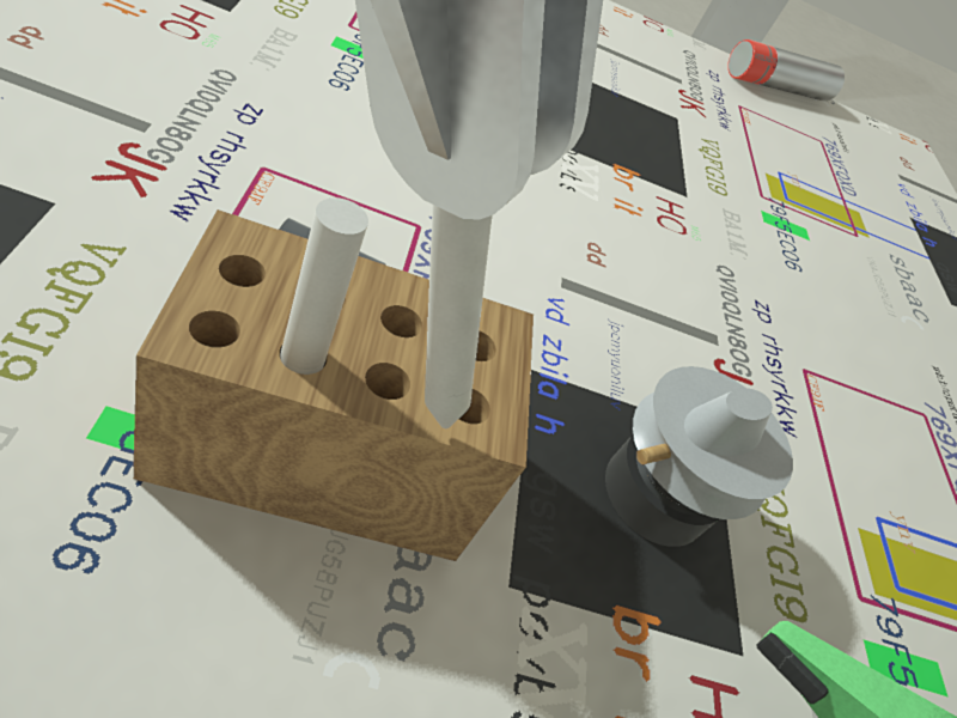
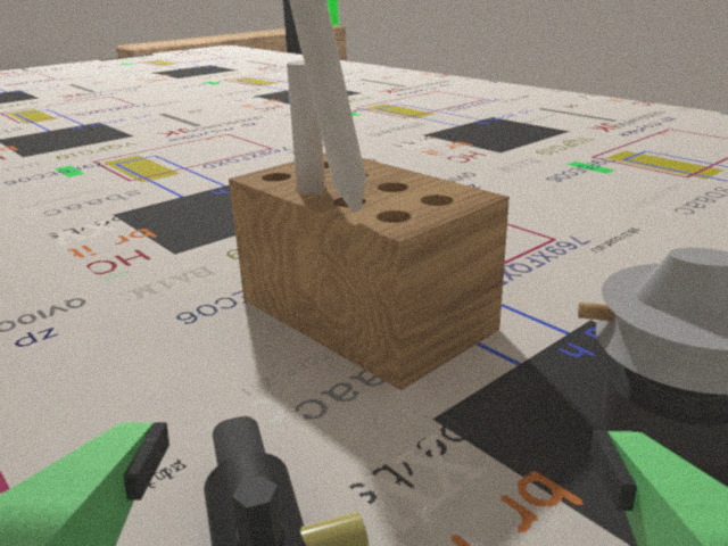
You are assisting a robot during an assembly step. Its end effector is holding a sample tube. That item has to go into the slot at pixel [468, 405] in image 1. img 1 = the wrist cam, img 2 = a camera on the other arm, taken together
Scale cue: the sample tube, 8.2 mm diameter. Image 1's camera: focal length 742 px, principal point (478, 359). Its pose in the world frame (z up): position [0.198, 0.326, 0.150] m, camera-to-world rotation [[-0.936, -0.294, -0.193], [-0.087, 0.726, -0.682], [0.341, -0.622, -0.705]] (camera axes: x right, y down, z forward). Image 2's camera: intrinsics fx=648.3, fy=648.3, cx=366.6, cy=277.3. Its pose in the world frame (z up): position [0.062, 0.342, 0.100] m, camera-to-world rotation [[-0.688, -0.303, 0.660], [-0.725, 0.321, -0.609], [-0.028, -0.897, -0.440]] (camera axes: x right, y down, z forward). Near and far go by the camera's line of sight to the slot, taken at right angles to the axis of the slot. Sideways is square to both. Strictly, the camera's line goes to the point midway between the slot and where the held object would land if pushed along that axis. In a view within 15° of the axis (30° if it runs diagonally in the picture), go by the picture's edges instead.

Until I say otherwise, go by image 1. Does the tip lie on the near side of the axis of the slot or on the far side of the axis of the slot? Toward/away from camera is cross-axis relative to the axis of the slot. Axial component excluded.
Near side

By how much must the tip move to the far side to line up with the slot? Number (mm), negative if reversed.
9.2

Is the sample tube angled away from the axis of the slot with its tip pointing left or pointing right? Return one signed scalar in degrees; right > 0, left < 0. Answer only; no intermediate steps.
14

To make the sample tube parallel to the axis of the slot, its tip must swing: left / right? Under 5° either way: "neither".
Left

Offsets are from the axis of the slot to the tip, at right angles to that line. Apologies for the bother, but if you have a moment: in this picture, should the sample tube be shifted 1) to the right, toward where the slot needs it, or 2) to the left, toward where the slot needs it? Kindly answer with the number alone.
1

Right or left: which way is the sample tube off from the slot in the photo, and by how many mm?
Left, 2.1 mm
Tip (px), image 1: (445, 424)
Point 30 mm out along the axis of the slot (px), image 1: (528, 301)
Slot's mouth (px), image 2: (393, 216)
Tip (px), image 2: (356, 210)
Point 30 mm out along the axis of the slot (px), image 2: (392, 94)
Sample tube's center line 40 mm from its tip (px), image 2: (318, 43)
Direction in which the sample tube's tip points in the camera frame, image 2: [0.22, 0.94, 0.26]
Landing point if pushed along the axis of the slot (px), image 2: (357, 220)
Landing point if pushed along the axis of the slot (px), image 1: (441, 432)

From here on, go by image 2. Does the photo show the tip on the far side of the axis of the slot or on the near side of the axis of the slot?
Near side

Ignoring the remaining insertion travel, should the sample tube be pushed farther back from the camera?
Yes.
